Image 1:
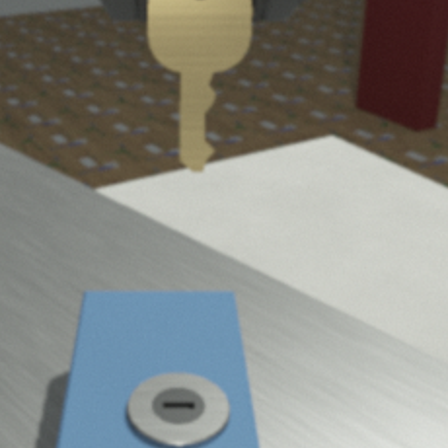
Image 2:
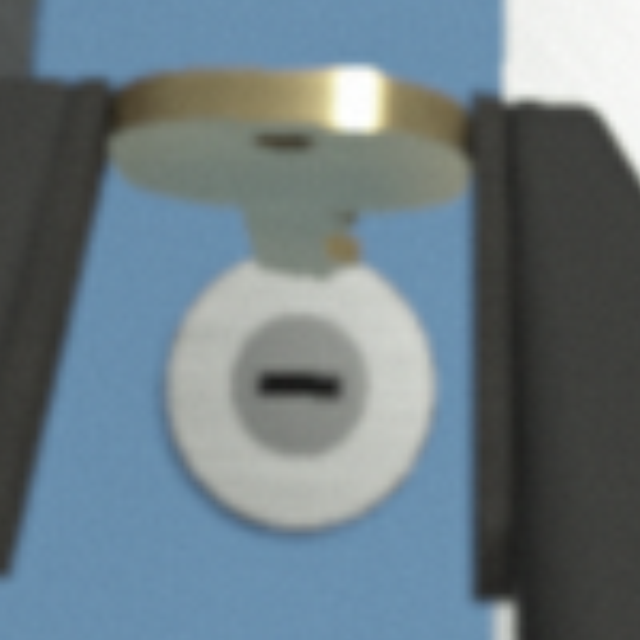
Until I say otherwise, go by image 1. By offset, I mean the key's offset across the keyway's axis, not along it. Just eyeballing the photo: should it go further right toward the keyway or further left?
It should go further left.

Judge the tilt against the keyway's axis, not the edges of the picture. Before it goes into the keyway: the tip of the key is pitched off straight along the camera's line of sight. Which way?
Toward the lens

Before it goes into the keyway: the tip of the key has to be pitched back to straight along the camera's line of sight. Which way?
Away from the lens
